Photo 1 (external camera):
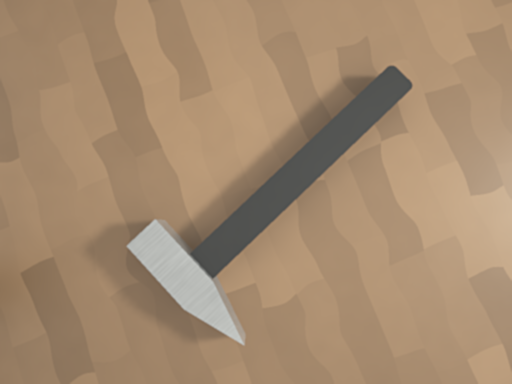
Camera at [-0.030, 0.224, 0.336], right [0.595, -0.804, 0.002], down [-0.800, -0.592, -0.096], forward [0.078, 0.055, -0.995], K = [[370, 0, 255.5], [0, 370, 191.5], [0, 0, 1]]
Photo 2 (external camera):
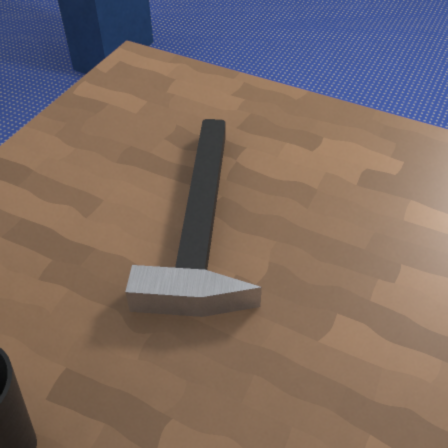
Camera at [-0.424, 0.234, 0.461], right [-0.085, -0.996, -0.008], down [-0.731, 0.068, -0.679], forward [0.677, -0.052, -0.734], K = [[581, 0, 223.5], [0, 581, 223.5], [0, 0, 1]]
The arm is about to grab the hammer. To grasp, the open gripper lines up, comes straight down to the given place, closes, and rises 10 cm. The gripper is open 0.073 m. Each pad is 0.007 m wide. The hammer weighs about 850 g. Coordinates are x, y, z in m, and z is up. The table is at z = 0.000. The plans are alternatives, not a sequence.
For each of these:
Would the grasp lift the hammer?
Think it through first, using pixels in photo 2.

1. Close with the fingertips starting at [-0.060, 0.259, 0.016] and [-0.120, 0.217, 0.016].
Open fingertips: [170, 261] and [217, 309]
Their height above the table: 0.016 m
Way in: clear.
The fingers overlap it by 0.015 m from their tips.
They meet a corner or a slope.
That's too steep for friction to hold.
Answer: No.

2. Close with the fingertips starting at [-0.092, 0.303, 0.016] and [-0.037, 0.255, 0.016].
Open fingertips: [123, 291] and [174, 244]
Their height above the table: 0.016 m
Way in: a finger hits the hammer at [180, 237].
Answer: No.
